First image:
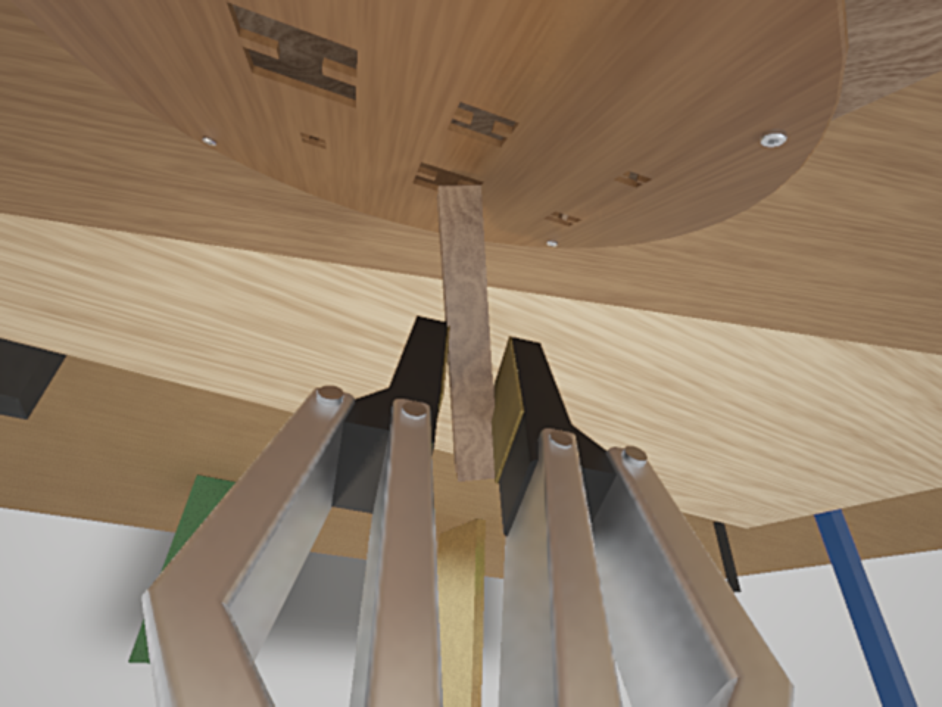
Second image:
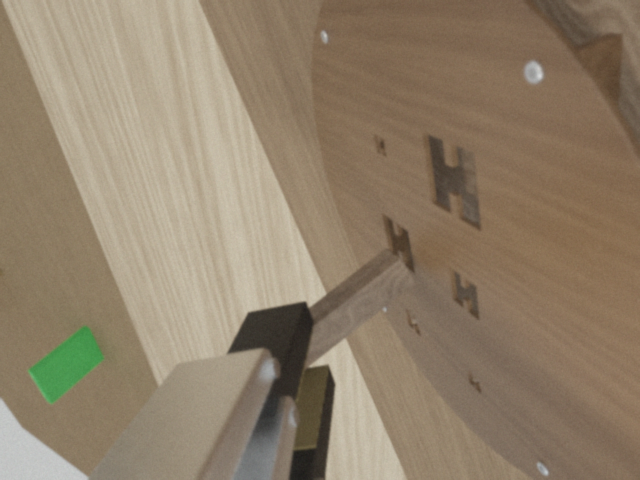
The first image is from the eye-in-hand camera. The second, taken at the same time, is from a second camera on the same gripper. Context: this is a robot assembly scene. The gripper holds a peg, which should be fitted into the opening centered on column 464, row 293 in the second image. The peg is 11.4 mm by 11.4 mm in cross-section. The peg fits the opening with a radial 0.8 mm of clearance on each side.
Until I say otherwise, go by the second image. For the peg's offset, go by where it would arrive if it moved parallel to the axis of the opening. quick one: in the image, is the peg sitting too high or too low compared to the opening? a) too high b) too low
a
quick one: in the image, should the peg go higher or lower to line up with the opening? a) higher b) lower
b
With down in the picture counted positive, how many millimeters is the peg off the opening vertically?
-17.0 mm
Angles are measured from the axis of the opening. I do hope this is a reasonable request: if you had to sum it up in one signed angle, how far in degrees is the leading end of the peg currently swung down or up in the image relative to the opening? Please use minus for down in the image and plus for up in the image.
+12.0°
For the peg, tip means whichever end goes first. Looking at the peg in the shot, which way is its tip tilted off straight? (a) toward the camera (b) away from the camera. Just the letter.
a
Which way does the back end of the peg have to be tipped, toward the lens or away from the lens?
Toward the lens
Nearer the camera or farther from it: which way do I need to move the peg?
Nearer the camera.
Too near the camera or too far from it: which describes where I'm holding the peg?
Too far from it.
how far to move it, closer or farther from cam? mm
closer, 23.6 mm
